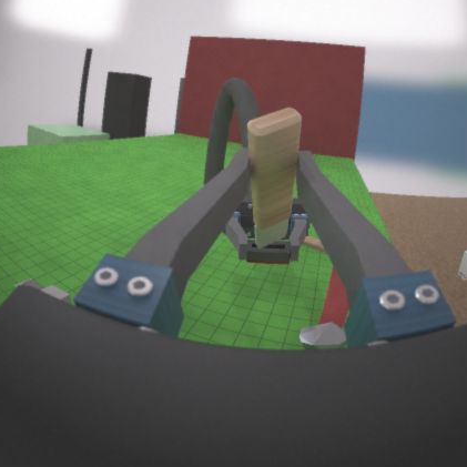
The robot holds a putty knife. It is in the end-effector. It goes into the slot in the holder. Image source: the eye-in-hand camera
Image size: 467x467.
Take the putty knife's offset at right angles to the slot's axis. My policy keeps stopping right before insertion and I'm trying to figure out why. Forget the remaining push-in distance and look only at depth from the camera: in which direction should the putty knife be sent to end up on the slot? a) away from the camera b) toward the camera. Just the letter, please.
a

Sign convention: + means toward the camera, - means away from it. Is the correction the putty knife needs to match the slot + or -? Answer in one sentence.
The correction is -.

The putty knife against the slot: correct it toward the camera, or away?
away

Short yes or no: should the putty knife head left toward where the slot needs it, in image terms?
Yes

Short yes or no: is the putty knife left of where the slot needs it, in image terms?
No

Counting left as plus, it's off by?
-2 mm

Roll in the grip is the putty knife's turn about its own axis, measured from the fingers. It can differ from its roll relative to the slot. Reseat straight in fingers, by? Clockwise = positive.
+31°

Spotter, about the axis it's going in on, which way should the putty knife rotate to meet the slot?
Clockwise

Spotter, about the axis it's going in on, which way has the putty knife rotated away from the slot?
Counterclockwise

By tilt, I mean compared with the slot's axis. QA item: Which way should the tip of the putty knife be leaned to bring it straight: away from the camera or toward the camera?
The tip should be leaned 3° away from the camera.

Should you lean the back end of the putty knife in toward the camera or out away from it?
toward

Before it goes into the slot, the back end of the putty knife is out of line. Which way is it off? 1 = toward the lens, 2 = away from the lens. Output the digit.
2
